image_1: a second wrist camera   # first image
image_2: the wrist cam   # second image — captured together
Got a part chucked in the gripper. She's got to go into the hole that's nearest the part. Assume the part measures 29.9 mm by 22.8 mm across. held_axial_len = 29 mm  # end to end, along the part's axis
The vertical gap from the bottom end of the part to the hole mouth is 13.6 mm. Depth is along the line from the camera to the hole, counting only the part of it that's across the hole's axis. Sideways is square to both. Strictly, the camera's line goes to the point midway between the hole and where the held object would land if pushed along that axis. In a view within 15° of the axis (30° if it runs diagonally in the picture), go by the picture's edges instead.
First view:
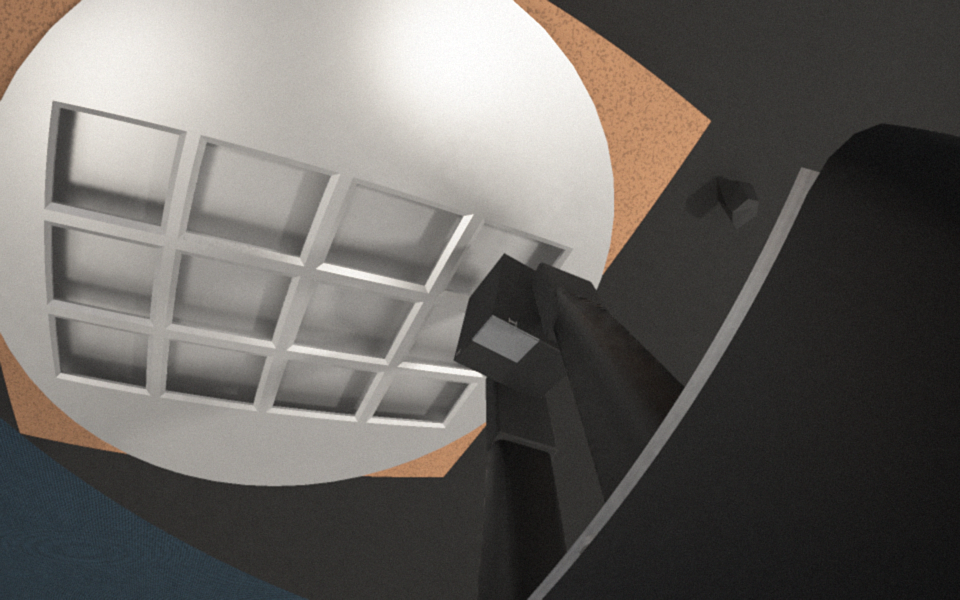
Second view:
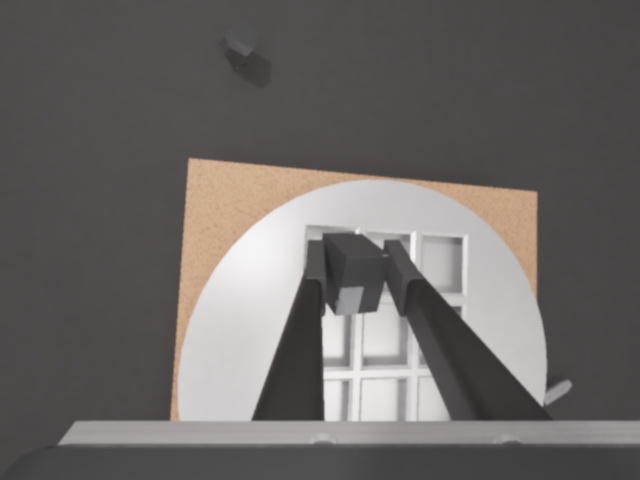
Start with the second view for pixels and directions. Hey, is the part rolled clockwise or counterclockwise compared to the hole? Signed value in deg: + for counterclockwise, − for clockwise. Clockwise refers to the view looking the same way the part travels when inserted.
0
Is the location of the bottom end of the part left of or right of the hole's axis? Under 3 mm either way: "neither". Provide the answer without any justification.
neither
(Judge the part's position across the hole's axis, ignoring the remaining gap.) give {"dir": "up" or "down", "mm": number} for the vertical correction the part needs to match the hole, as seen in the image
{"dir": "down", "mm": 1}
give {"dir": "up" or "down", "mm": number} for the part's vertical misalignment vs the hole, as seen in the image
{"dir": "up", "mm": 1}
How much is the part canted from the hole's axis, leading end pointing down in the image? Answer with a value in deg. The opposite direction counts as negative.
-24
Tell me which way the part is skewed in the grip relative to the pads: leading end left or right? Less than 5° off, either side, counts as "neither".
left
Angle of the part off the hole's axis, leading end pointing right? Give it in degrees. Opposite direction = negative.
-11
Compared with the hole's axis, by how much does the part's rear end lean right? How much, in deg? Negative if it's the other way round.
11
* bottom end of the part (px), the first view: [525, 297]
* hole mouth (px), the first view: [507, 271]
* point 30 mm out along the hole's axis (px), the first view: [542, 330]
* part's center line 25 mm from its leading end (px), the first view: [518, 352]
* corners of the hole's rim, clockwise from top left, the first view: [485, 224], [566, 251], [525, 310], [445, 292]
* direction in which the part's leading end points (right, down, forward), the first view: [0.15, -0.65, 0.74]
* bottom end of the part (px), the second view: [337, 258]
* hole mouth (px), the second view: [331, 260]
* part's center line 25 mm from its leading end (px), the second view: [359, 282]
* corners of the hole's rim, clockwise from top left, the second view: [308, 227], [355, 230], [353, 291], [305, 290]
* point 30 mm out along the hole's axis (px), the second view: [346, 262]
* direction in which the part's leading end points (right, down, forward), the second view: [-0.35, -0.37, 0.86]
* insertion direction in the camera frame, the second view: [-0.19, 0.05, 0.98]
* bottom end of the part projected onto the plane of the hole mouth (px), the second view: [331, 258]
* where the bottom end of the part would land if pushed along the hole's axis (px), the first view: [510, 272]
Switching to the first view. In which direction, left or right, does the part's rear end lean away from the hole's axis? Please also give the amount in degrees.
left, 23°
